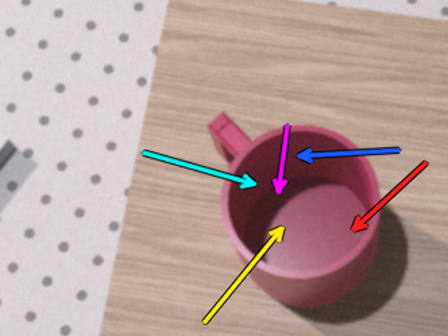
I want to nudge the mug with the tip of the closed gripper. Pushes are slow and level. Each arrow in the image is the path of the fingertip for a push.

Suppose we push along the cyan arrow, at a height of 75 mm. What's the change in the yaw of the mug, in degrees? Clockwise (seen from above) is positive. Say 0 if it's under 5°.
0
